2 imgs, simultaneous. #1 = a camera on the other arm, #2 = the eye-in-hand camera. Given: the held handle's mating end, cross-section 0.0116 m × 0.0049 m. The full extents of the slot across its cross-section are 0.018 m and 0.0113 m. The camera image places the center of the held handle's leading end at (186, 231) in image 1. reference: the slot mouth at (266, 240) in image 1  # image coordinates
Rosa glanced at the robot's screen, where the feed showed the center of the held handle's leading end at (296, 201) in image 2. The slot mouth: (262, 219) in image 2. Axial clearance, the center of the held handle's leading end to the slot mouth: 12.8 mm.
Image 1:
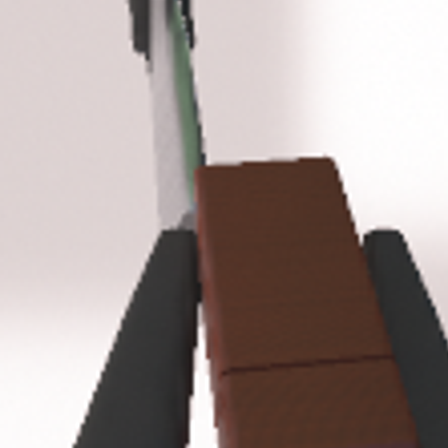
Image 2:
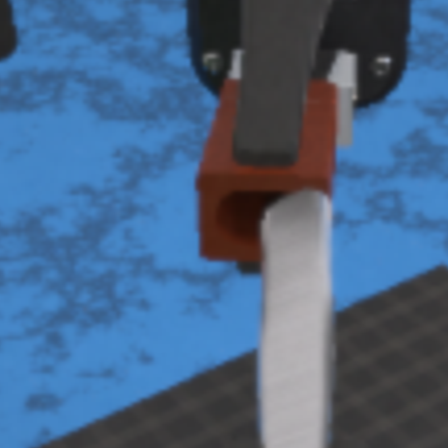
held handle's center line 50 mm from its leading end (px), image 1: (171, 74)
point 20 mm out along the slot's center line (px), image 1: (249, 155)
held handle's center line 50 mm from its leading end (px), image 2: (295, 359)
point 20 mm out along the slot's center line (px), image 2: (253, 270)
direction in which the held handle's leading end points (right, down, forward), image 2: [0.00, -0.63, 0.77]
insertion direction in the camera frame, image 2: [0.06, -0.63, 0.78]
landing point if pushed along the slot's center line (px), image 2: (300, 170)
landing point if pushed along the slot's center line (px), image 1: (192, 288)
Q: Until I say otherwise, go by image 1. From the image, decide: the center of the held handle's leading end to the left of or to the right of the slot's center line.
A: left
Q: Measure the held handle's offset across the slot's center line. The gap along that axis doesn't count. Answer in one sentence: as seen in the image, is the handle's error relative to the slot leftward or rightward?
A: Its error is leftward.
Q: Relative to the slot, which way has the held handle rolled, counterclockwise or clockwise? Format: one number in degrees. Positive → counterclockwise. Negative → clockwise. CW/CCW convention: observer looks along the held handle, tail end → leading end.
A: 24
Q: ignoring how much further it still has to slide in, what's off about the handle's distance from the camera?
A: it's too far
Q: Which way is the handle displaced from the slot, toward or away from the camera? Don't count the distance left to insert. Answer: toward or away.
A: away
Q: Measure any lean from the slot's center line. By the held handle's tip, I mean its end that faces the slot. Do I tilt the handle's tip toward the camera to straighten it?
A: No.
